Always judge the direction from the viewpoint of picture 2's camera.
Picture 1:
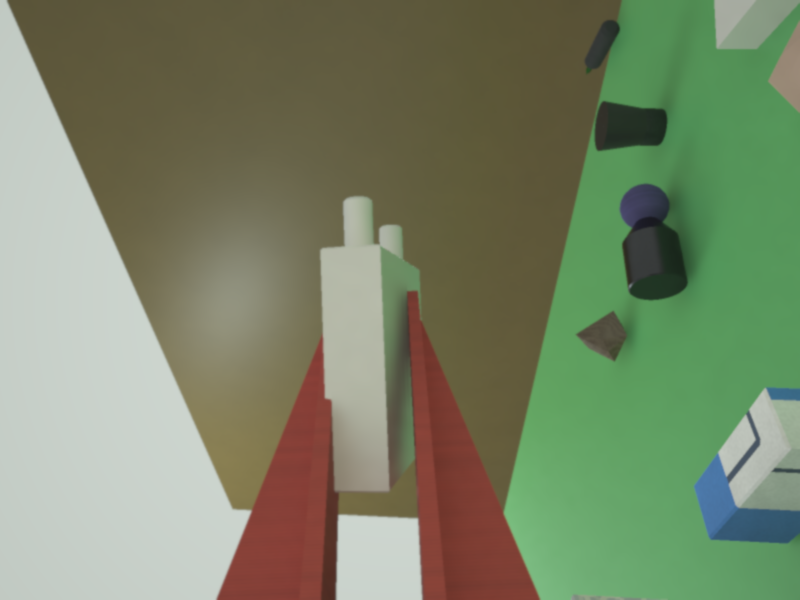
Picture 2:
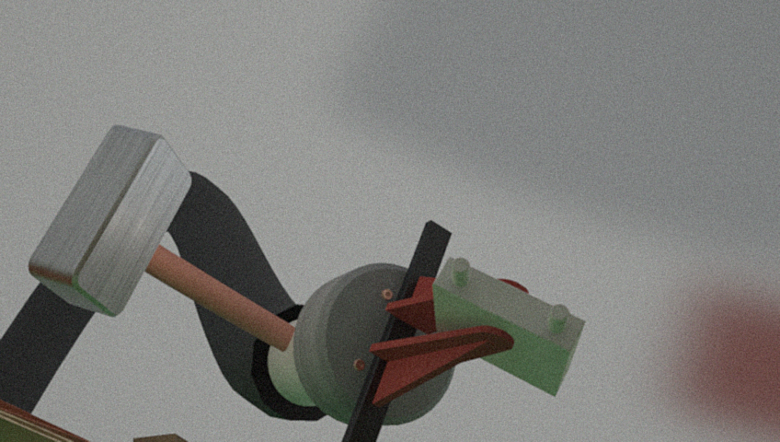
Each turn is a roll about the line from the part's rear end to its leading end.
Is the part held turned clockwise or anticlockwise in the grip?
clockwise
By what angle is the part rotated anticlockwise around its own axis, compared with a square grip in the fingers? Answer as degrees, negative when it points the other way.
-11
